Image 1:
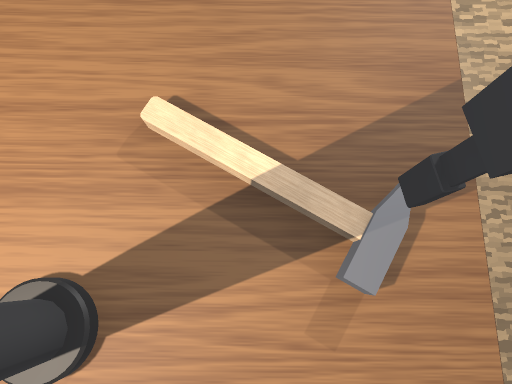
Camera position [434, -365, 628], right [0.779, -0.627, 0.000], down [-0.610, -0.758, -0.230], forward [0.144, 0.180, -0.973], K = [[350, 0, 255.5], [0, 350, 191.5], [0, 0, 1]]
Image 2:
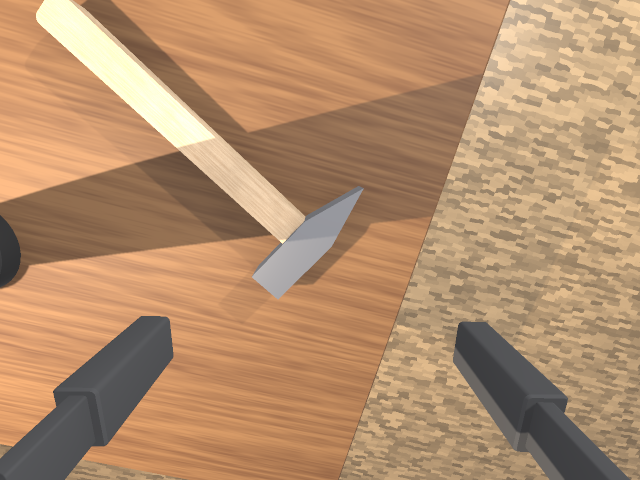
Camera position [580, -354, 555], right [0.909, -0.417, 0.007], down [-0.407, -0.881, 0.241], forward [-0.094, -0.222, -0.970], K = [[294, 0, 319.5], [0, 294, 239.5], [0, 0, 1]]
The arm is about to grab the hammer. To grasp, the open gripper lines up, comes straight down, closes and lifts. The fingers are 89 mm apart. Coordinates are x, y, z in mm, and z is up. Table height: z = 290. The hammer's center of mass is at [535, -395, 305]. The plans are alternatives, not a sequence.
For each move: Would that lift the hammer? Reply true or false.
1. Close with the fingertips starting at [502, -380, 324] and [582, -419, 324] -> false
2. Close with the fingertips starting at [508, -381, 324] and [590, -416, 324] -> false
